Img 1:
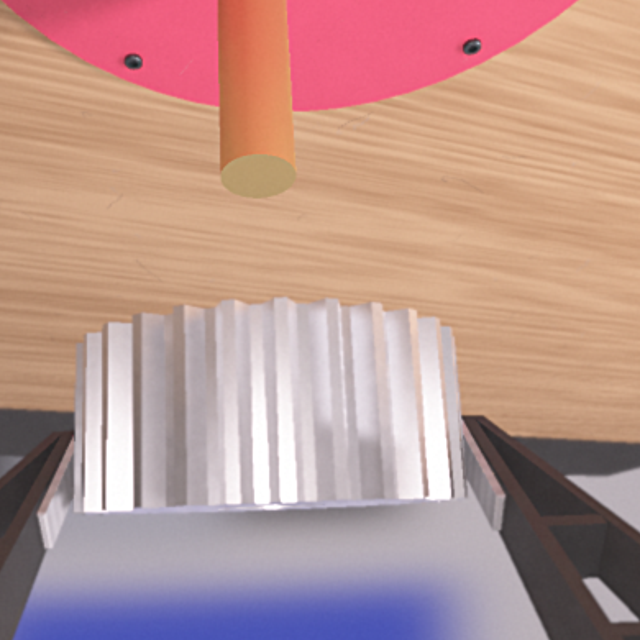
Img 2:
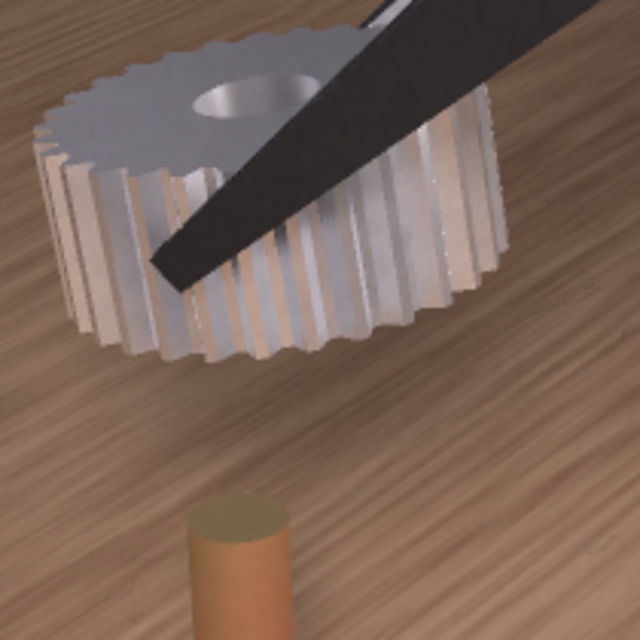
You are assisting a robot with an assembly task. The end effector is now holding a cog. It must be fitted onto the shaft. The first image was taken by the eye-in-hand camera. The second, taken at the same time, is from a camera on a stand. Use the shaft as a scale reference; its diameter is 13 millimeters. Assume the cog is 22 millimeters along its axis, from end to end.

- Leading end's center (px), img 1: x=265, y=353
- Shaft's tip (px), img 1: x=258, y=177
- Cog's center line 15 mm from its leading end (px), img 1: x=269, y=456
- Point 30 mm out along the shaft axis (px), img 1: x=264, y=340
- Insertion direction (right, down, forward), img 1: [-0.04, -0.95, 0.32]
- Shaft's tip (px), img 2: x=237, y=518
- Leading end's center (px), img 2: x=286, y=269
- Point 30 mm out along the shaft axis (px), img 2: x=226, y=302
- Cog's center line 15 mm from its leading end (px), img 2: x=266, y=152
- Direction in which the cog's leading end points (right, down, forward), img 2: [0.17, 0.92, 0.36]
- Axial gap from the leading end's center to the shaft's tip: 35.1 mm
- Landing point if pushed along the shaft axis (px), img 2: x=296, y=525
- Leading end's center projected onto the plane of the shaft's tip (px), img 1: x=257, y=149

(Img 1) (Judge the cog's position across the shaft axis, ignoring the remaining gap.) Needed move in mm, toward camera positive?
-7.8 mm

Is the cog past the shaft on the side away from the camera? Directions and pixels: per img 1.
No

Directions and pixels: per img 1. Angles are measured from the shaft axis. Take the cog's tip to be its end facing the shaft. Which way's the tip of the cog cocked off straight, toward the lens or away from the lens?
Toward

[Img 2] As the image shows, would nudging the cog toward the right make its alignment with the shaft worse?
Yes

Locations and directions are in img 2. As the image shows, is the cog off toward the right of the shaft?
Yes

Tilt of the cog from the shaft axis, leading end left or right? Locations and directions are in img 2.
Right

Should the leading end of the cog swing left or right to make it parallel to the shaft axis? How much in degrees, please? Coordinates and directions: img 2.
Left, 7°
